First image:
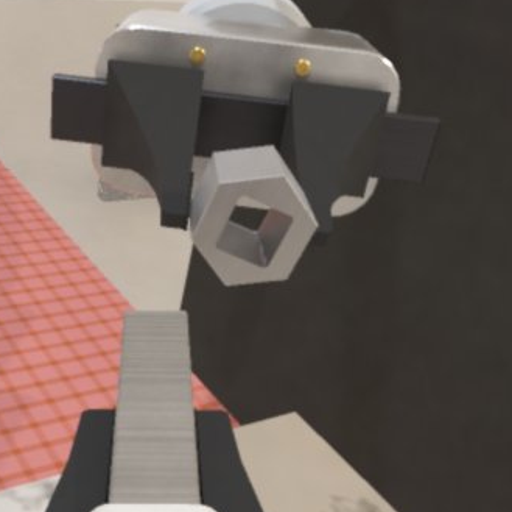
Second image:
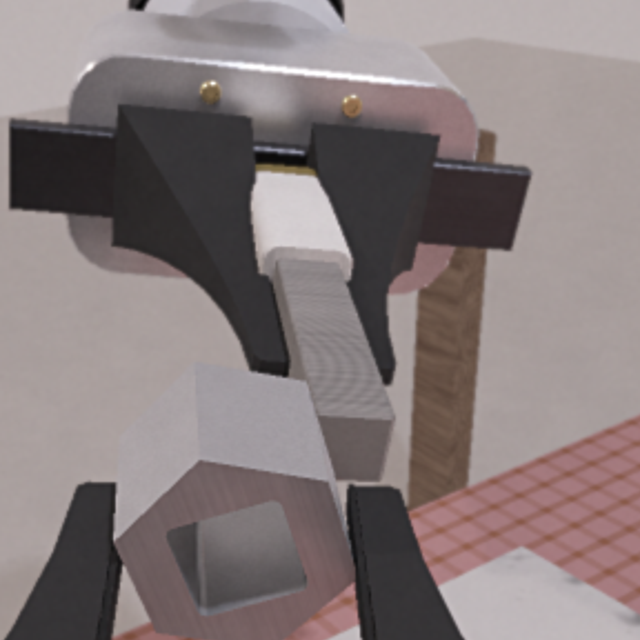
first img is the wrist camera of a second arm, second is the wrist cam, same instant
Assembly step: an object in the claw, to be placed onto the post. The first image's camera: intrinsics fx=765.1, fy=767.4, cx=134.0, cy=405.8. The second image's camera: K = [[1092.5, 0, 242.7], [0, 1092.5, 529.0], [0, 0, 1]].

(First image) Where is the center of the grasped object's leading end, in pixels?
[254, 232]
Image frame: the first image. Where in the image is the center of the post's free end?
[155, 336]
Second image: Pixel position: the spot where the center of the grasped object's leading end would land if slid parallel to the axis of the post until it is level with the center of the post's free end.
[218, 366]
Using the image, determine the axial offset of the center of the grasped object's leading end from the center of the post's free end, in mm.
24 mm
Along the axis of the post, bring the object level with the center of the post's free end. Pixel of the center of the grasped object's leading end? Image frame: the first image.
[266, 279]
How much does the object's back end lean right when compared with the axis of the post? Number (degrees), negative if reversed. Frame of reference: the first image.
+1
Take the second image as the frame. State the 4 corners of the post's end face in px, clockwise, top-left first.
[319, 415], [391, 420], [378, 481], [308, 477]
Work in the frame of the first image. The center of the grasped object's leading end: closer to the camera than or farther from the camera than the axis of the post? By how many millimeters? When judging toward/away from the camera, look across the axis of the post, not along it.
Closer, 9 mm
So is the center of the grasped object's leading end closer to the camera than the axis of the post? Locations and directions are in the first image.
Yes
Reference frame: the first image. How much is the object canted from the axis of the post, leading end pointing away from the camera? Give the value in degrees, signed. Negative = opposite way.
-1
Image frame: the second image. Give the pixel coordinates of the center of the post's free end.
[349, 449]
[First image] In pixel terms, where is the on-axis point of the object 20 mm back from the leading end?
[246, 202]
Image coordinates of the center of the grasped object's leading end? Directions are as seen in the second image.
[228, 453]
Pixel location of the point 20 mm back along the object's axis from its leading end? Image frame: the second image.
[237, 548]
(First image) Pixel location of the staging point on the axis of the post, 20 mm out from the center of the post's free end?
[155, 292]
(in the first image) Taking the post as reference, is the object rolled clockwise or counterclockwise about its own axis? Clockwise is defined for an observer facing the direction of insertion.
Counterclockwise
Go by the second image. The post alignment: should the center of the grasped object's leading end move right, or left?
Right
